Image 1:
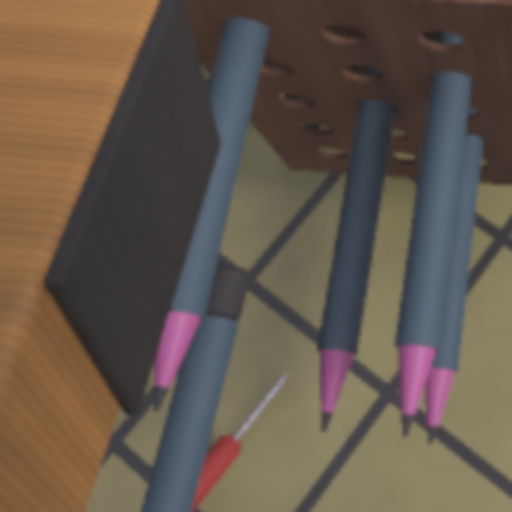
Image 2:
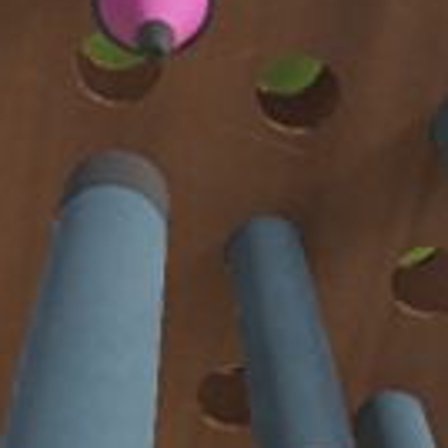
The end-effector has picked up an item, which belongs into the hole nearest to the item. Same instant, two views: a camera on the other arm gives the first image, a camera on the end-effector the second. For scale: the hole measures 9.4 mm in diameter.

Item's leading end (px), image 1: (230, 267)
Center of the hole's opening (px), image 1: (273, 67)
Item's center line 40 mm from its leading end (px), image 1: (173, 482)
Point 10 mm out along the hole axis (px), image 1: (264, 109)
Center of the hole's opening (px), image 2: (118, 66)
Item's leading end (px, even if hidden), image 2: (116, 195)
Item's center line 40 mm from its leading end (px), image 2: (83, 405)
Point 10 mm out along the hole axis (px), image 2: (118, 89)
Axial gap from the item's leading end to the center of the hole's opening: 0.0447 m
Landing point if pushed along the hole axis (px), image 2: (119, 67)
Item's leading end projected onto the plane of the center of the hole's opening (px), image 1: (274, 68)
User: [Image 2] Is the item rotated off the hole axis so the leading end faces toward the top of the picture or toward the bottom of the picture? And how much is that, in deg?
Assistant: 0 degrees
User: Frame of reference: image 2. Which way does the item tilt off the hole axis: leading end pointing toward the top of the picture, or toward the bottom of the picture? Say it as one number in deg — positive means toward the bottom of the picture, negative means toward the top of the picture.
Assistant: 0
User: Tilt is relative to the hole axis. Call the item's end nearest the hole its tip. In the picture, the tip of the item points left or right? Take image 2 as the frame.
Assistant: right
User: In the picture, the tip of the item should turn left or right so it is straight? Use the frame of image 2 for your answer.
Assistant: left
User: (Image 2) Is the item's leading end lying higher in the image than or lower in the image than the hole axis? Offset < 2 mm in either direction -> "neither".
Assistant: neither
